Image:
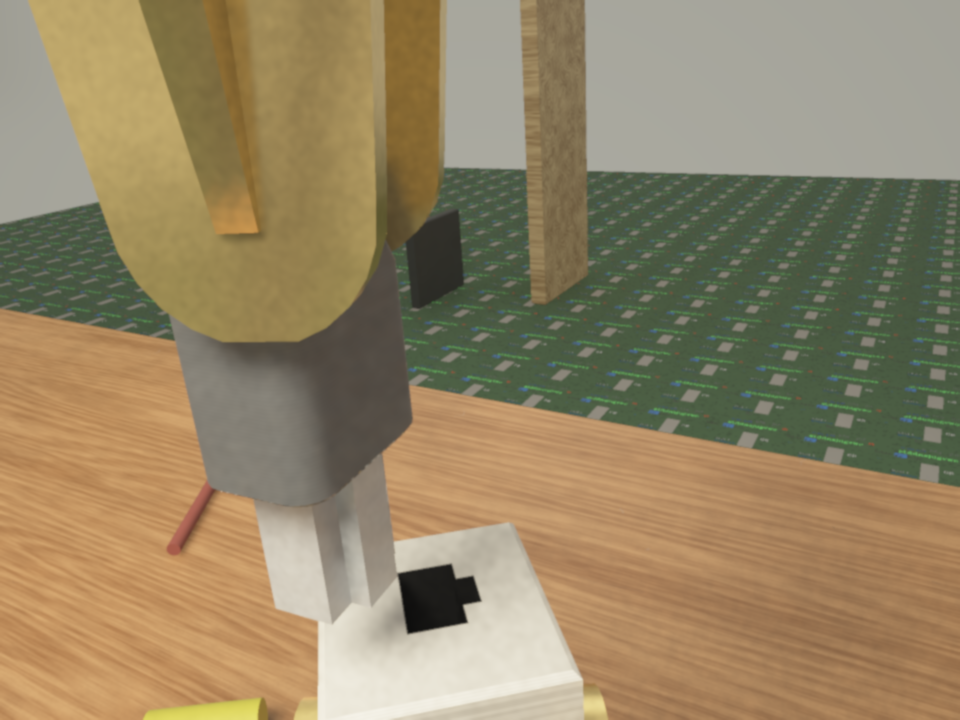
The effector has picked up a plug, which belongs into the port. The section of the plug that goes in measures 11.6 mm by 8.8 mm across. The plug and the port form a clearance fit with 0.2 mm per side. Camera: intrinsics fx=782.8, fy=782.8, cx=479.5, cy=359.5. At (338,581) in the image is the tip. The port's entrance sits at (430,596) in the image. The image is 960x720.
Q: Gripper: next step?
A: Swing the plug's back end 3 deg further from the camera, pivoting on its tip. Roll it 36 deg anticlockwise, as seen from its back end. Move the plug 9.7 mm to the right and 9.2 mm further from the camera. Then push it straight in.
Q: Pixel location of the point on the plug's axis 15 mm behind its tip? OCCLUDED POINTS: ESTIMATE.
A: (316,451)
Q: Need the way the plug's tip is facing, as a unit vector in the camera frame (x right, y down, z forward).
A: [0.07, 0.92, 0.38]
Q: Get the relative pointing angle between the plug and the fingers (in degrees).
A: 0
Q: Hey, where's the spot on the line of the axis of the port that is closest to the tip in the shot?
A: (422,519)
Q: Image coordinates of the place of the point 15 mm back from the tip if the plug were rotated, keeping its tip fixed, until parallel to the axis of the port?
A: (317,448)
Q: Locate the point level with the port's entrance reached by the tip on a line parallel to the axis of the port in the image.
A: (351,665)
